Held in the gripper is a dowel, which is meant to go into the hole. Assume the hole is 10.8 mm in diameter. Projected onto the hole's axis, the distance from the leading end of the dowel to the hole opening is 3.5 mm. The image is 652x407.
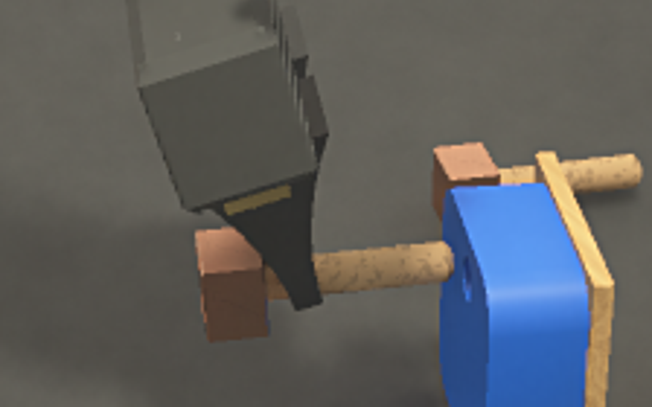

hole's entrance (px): [467, 278]
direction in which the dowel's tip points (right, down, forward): [0.99, -0.10, 0.10]
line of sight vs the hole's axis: 80°
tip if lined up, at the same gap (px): [453, 279]
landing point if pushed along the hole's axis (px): [465, 260]

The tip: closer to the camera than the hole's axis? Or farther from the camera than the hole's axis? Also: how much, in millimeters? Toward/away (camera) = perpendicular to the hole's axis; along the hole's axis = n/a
Hard to tell from this view: probably between 11 mm closer and 6 mm farther. I'd look again from closer, or from another side.

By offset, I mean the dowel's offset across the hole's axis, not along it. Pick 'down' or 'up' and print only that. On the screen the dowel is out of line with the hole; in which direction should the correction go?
down
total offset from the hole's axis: 5 mm
